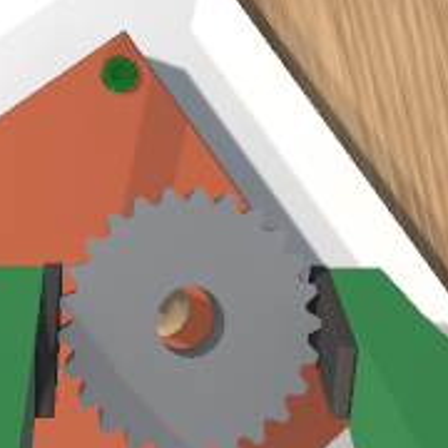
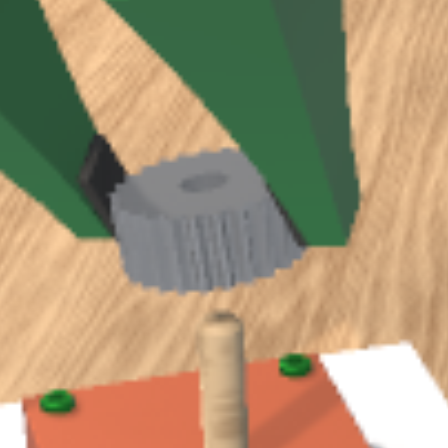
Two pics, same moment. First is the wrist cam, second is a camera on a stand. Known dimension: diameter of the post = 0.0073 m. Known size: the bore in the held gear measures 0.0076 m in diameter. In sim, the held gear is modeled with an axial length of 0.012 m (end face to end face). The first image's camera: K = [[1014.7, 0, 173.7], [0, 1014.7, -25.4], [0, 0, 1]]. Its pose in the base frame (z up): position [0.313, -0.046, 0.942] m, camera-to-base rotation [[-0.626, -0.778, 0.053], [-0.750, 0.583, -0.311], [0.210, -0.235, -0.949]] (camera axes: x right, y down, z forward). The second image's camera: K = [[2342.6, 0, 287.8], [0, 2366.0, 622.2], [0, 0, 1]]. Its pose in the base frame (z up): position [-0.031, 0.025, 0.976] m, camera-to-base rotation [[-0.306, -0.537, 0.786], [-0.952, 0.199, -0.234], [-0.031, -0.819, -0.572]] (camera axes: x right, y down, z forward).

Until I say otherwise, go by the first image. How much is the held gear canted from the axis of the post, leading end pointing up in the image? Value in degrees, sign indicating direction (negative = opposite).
-1
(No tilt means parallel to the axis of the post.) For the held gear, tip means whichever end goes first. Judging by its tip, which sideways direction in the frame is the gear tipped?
Right
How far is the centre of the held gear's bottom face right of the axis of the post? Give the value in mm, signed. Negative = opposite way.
0.1
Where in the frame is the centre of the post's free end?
(163, 308)
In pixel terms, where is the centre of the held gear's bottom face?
(181, 315)
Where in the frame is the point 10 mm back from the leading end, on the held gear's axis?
(189, 320)
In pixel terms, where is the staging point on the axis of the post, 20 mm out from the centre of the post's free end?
(198, 321)
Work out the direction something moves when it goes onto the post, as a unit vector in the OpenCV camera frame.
[-0.21, 0.23, 0.95]
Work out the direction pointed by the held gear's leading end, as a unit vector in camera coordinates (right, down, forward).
[-0.08, 0.26, 0.96]
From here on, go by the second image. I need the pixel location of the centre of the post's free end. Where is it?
(219, 317)
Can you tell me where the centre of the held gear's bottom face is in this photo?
(216, 254)
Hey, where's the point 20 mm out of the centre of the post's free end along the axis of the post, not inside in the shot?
(213, 199)
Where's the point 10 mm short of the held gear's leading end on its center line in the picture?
(206, 193)
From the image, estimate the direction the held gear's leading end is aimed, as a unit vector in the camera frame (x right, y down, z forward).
[0.15, 0.85, 0.51]
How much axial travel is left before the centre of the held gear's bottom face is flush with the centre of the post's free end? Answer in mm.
10.8 mm
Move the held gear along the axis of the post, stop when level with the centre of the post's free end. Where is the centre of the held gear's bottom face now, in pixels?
(220, 318)
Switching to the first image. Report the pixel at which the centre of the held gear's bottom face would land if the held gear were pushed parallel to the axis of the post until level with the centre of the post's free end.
(163, 308)
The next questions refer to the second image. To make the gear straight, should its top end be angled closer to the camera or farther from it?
It should be angled closer to the camera.
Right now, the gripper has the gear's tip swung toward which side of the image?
Right
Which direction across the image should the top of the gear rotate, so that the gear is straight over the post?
Right
